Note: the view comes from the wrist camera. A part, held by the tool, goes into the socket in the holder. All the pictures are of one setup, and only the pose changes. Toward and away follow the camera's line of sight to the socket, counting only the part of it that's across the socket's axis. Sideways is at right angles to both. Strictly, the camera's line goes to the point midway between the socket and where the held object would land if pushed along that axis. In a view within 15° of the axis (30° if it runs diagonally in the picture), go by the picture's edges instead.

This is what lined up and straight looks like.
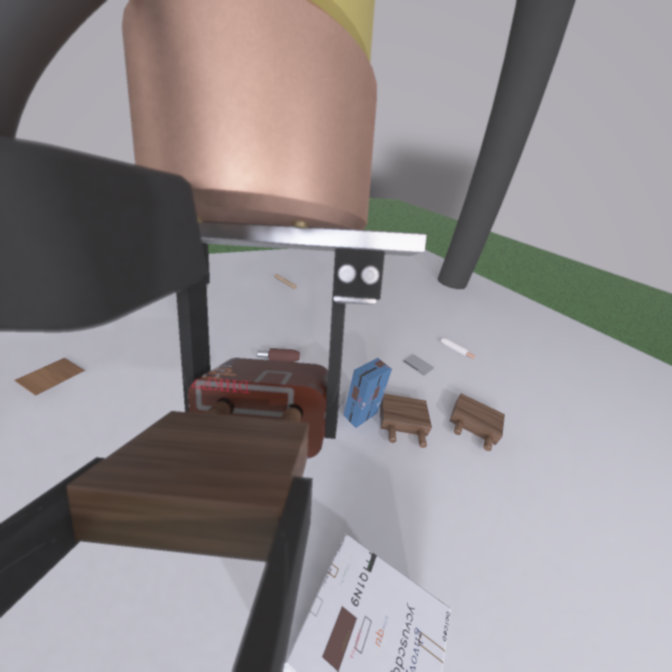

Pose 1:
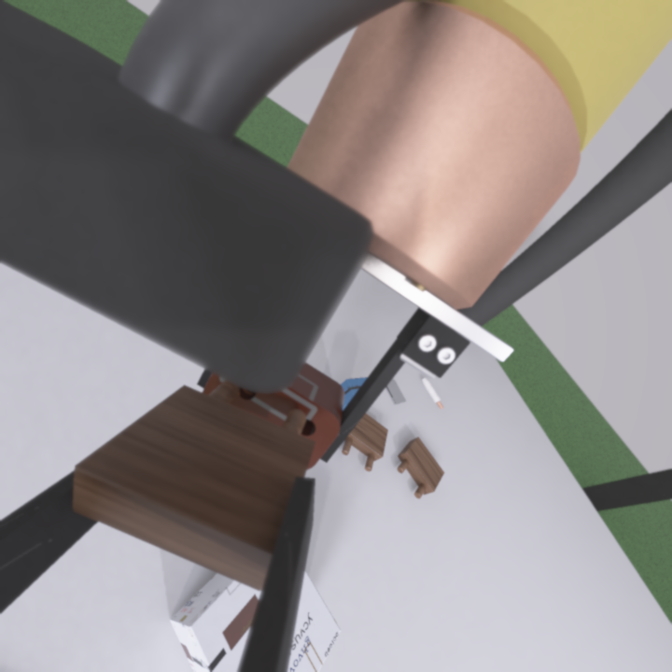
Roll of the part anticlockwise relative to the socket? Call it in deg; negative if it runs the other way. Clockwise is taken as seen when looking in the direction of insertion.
9.7
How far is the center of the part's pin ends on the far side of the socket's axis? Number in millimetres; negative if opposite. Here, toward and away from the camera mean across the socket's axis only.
-2.2
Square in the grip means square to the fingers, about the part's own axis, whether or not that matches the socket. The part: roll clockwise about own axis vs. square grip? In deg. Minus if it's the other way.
19.1
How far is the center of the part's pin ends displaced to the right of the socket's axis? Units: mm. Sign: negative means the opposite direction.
-5.6
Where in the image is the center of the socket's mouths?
[276, 409]
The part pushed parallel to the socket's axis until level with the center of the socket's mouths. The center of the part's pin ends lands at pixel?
[267, 397]
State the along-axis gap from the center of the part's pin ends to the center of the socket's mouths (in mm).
3.1 mm

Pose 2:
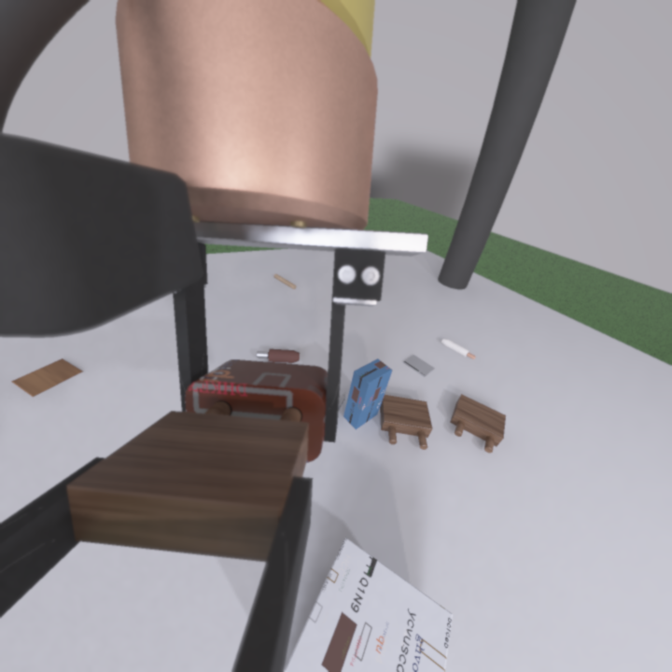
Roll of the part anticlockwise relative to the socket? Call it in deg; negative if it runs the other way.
0.0
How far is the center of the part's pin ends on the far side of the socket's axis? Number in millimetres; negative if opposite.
-0.2
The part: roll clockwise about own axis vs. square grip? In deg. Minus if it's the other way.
0.0
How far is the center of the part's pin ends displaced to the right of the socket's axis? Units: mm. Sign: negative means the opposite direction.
-0.2
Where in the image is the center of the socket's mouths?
[257, 412]
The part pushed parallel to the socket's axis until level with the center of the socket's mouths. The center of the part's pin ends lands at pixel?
[257, 412]
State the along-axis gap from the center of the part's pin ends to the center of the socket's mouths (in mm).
0.2 mm

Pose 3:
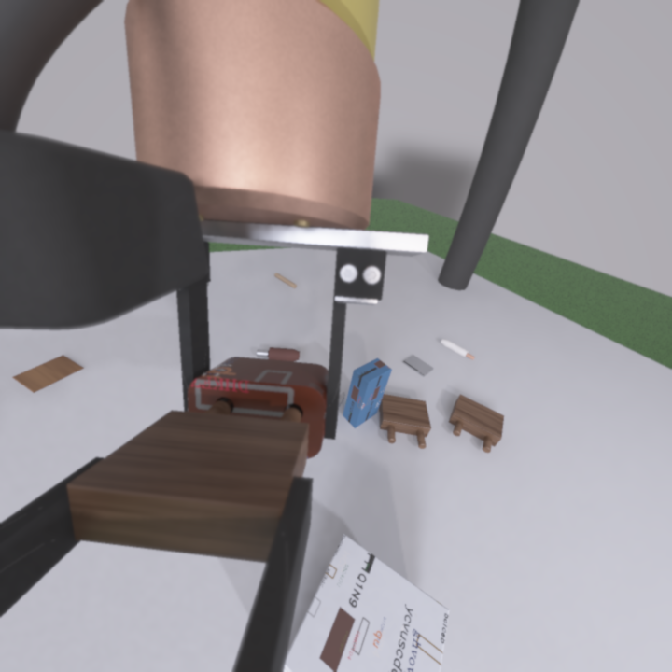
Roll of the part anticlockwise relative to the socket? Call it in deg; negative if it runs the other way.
0.0
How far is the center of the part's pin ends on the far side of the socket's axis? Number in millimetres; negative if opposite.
0.3
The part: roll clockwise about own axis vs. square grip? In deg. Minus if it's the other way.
0.6
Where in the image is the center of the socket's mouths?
[258, 409]
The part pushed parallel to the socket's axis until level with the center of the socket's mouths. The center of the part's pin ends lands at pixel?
[258, 410]
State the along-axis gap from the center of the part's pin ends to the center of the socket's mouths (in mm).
1.7 mm

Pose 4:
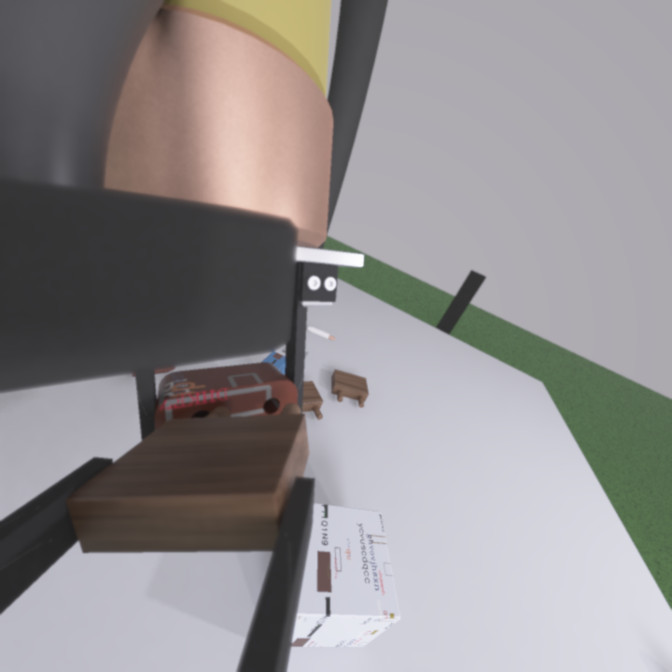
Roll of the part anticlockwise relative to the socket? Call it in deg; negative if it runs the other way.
8.1
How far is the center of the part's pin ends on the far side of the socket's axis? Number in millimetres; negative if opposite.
-2.3
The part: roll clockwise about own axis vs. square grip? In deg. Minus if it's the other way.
-8.1
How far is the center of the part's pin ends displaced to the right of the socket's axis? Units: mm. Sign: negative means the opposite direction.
6.0
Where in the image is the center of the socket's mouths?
[238, 412]
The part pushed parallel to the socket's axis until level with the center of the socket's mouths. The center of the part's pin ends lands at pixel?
[250, 400]
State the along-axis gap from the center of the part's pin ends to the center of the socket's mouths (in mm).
11.1 mm

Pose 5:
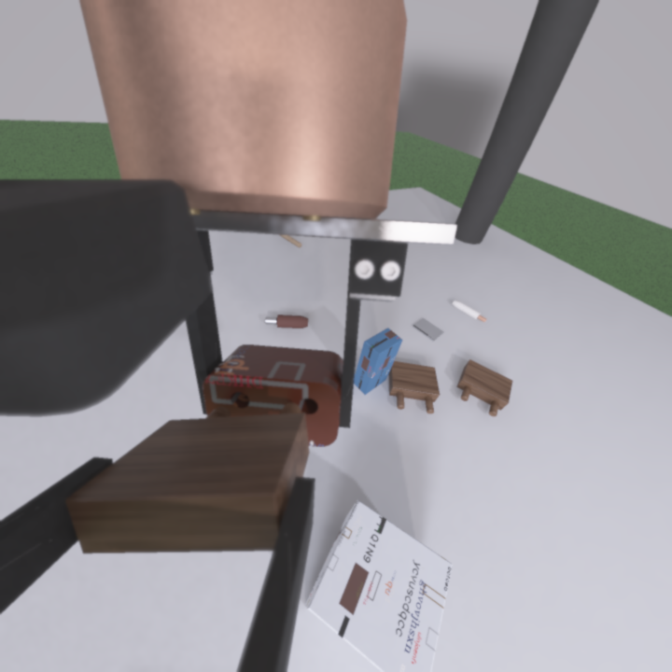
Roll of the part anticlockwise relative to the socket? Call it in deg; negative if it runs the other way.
8.5
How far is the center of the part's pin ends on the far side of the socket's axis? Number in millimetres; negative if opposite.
4.3
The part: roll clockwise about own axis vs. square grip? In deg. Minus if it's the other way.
-8.5
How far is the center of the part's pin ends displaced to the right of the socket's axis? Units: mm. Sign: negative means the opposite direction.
-4.3
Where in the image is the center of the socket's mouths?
[274, 403]
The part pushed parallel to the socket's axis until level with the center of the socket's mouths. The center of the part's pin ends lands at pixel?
[260, 406]
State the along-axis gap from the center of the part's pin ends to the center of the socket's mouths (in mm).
3.7 mm

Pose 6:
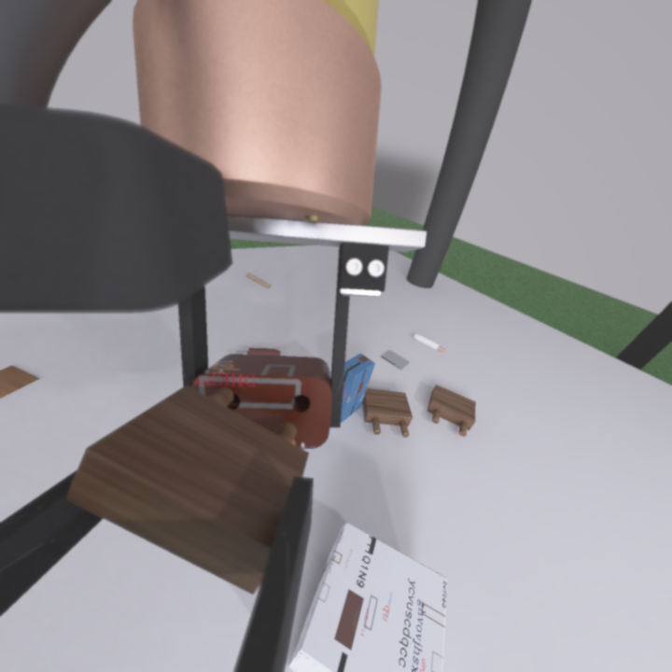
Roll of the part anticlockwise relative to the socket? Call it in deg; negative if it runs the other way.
-26.4
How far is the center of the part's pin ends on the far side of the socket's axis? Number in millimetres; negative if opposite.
3.6
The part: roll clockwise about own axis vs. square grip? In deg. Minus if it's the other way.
26.4
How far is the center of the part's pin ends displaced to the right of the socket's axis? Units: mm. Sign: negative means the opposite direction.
-1.6
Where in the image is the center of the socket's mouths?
[266, 402]
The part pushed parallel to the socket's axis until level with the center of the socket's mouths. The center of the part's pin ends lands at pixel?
[258, 408]
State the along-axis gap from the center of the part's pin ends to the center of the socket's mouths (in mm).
3.0 mm

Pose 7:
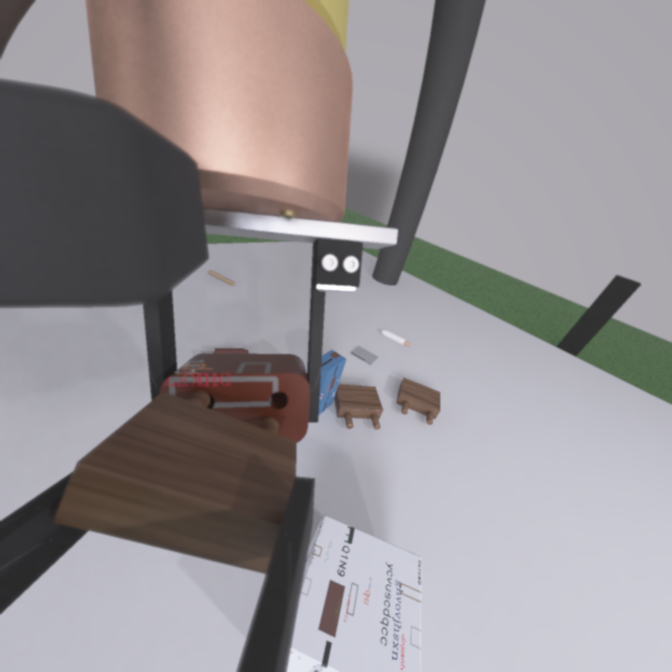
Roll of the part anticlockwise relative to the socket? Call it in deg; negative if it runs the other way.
-23.6
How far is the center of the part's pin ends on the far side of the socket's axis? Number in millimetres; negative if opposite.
4.6
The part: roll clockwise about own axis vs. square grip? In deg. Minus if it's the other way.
23.6
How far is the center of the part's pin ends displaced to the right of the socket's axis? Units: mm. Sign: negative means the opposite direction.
-0.8
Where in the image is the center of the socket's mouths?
[242, 401]
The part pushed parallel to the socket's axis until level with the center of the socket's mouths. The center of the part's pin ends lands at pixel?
[236, 411]
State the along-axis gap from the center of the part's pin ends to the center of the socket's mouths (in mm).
1.0 mm
